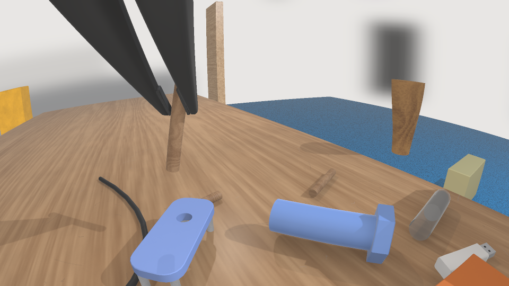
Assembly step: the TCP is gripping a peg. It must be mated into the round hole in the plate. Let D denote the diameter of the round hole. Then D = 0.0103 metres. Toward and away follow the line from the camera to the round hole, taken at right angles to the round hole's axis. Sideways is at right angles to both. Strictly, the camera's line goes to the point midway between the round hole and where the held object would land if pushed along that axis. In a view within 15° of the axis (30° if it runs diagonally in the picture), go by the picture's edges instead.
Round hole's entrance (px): [184, 217]
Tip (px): [172, 169]
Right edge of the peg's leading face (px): [179, 169]
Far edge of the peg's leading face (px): [172, 166]
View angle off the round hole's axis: 56.9°
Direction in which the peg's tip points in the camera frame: [-0.20, 0.94, 0.29]
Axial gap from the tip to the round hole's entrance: 32.8 mm
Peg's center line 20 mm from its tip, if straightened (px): [168, 136]
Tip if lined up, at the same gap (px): [176, 169]
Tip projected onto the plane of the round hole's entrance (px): [180, 216]
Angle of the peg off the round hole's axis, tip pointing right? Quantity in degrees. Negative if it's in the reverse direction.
-11.4
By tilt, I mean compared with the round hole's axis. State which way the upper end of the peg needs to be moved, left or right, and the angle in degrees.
Left, 11.4 degrees
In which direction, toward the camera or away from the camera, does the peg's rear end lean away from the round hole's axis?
Toward
